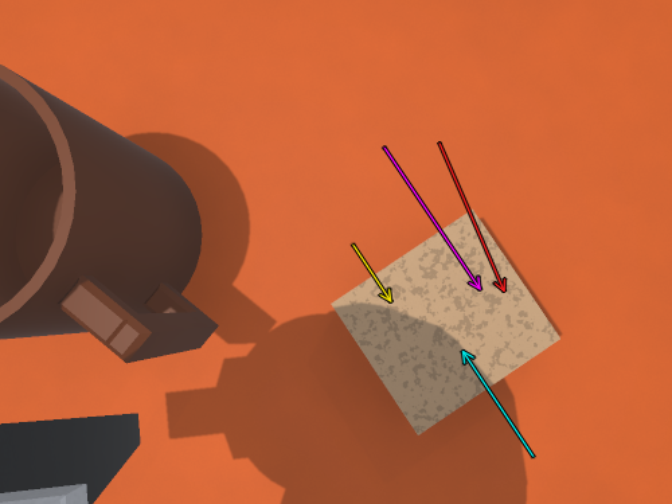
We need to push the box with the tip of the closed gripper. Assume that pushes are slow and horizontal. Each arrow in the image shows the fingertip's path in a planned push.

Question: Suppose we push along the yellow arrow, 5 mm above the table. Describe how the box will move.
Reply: It slides, and turns counterclockwise by about 15° (seen from above).
